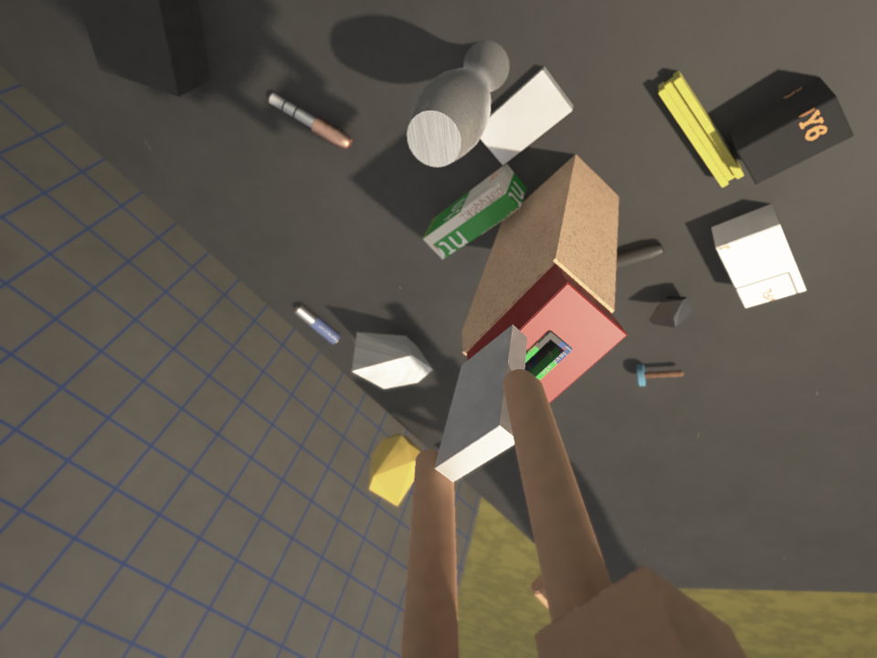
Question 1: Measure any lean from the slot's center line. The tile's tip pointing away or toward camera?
toward

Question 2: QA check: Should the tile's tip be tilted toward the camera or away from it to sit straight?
The tip should be tilted 4° away from the camera.

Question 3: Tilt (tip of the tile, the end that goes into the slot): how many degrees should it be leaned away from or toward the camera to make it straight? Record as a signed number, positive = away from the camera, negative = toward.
4°

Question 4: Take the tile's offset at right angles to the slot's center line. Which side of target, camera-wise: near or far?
Near.

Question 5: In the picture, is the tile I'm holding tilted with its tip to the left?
No

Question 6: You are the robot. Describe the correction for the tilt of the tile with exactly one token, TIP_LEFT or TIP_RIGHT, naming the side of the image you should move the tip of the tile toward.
TIP_LEFT

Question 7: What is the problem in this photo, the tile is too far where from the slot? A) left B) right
A

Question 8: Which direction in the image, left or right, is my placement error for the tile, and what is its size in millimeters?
Left, 12.7 mm
